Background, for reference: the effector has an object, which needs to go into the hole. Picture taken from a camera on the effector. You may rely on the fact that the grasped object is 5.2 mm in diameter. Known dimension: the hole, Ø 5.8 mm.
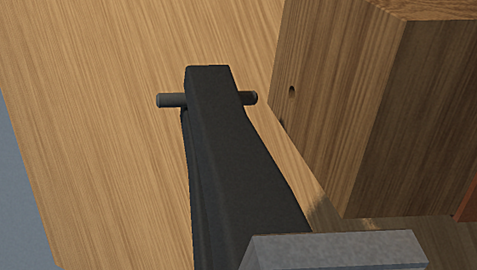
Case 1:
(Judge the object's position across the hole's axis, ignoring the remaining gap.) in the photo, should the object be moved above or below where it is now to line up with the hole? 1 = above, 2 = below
1
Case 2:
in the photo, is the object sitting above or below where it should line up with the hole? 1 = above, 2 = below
2
